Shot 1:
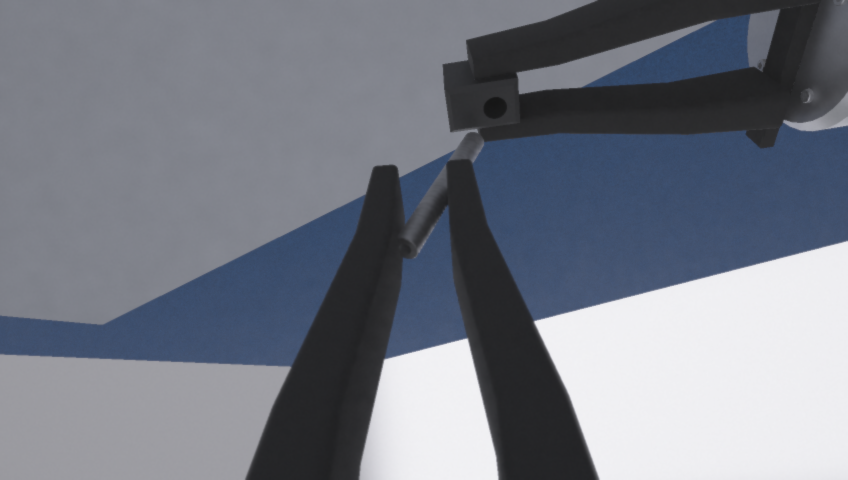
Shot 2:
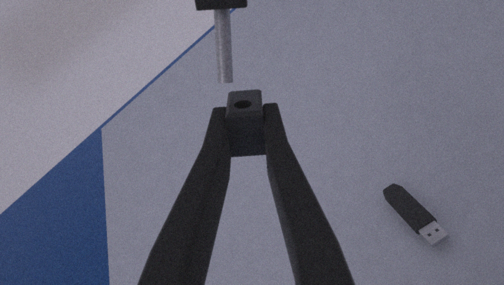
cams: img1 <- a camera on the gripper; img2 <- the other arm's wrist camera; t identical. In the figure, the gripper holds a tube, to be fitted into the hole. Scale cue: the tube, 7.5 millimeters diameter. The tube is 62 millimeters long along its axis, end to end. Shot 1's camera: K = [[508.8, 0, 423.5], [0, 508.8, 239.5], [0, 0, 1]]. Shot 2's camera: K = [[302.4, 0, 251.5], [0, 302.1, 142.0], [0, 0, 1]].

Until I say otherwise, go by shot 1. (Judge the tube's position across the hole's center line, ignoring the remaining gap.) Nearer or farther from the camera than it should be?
farther

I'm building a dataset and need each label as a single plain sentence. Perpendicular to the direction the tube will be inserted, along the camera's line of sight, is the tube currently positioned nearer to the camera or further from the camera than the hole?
It is positioned further from the camera.

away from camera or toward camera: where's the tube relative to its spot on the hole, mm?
away from camera, 7.1 mm

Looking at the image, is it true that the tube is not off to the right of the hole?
Yes

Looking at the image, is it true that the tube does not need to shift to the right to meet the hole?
No

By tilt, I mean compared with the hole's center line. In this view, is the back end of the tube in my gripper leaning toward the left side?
Yes

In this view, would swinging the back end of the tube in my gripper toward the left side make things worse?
Yes
